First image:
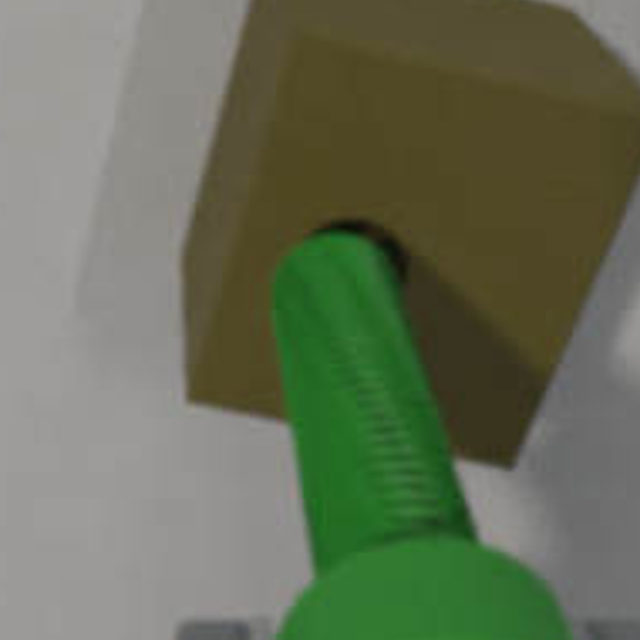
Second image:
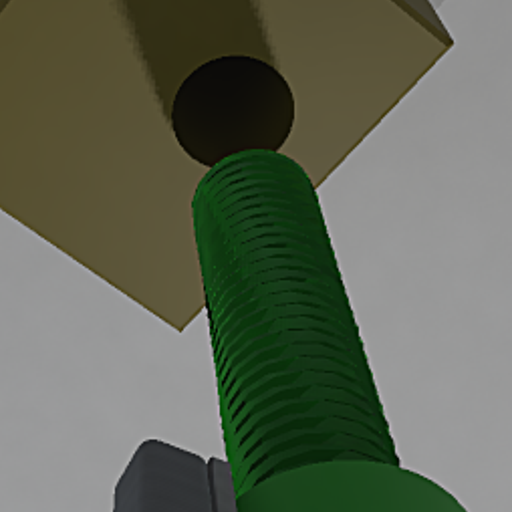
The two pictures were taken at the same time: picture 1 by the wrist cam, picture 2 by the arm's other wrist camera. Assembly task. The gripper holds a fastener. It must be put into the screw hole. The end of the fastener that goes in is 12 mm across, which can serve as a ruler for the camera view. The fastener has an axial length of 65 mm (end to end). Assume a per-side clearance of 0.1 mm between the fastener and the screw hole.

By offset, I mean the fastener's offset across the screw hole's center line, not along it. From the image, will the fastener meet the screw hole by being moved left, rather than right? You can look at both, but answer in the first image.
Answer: No

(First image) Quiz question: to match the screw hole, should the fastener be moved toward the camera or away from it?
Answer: Away from it

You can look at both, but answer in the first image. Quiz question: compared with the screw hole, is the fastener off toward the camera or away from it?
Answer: Toward it

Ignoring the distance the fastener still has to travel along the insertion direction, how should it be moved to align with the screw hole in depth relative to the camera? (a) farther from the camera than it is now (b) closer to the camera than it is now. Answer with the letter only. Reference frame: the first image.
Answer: a
